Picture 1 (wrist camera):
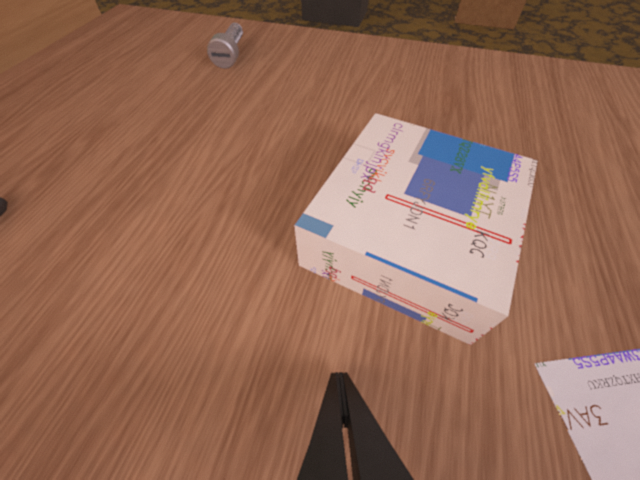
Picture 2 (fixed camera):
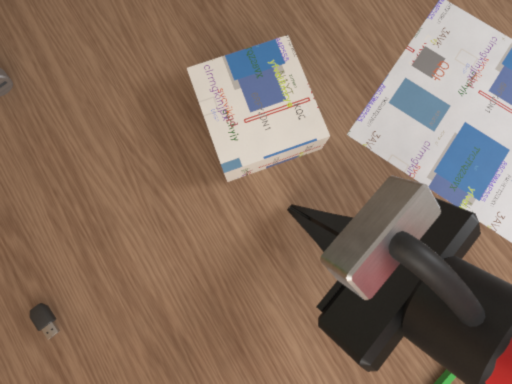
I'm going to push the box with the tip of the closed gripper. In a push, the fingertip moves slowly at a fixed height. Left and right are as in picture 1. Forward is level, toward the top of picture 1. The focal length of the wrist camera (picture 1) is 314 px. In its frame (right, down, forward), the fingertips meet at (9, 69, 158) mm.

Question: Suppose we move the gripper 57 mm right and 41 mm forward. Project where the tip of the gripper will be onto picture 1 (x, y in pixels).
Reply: (434, 300)

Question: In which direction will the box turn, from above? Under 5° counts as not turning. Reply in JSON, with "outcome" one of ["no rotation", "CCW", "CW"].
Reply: {"outcome": "CCW"}

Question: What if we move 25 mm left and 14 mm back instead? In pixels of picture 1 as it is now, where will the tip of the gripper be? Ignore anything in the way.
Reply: (288, 408)

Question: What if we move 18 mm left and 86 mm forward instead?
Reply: (307, 237)

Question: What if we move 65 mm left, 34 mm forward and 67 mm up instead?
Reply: (178, 246)

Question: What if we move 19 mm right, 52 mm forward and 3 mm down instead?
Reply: (366, 287)
